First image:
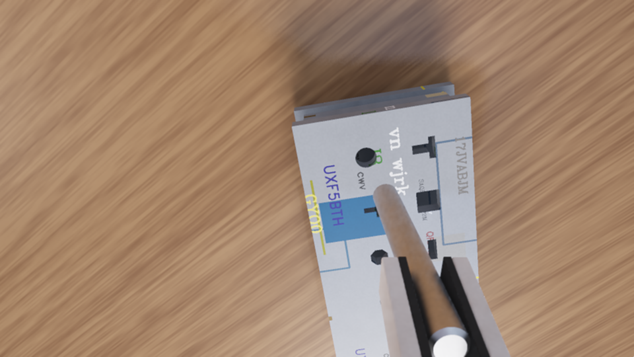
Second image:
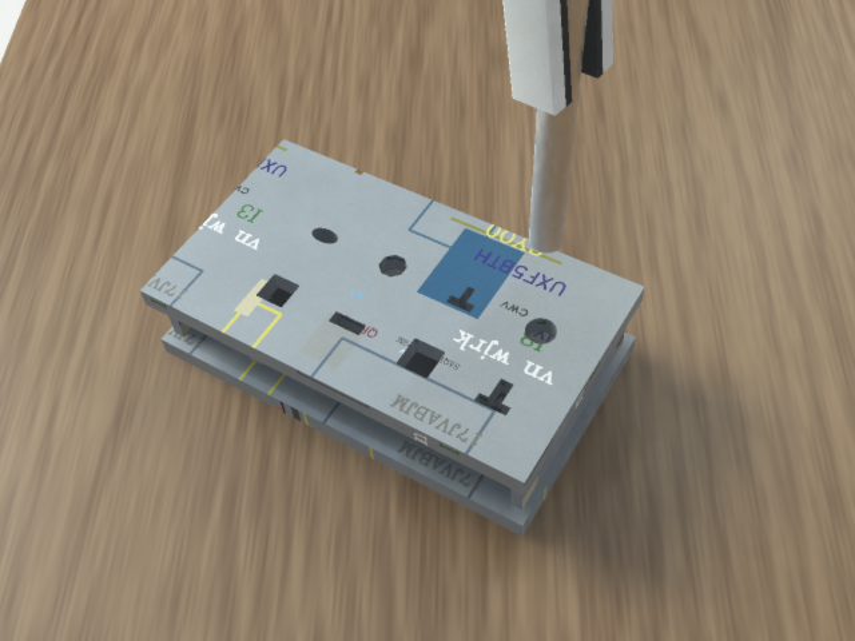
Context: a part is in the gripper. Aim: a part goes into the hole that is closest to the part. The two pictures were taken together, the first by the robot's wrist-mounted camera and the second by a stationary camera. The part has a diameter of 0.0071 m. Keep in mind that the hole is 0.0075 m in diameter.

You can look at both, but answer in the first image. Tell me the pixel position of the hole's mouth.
(366, 157)
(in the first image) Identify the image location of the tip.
(384, 194)
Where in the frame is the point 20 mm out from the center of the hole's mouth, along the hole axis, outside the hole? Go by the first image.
(372, 179)
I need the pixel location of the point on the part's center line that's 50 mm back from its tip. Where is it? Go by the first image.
(426, 293)
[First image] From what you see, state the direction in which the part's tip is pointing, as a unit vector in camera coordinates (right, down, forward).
[-0.02, -0.36, 0.93]
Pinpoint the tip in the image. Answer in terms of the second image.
(545, 242)
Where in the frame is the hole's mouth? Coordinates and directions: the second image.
(540, 331)
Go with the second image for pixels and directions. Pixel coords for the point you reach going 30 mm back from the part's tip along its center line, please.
(554, 139)
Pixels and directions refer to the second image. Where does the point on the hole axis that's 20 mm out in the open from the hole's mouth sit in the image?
(543, 276)
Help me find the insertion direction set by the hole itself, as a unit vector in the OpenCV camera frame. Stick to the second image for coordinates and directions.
[0.05, 0.60, 0.80]
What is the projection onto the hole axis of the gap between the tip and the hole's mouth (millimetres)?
34.1 mm
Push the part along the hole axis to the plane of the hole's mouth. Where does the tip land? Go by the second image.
(540, 338)
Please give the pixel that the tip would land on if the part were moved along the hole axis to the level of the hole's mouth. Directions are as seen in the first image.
(371, 154)
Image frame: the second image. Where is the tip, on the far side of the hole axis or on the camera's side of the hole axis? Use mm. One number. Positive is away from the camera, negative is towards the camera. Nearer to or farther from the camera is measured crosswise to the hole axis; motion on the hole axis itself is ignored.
-2.3
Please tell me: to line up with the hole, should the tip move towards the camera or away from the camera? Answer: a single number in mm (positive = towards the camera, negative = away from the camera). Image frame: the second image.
-2.3
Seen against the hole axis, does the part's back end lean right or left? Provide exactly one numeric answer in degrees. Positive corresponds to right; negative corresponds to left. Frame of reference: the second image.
1
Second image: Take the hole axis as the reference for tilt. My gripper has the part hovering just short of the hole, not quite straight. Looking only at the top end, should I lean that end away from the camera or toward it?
Away from the camera.
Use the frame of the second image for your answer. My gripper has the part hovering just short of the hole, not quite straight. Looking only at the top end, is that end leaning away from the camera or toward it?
Toward the camera.
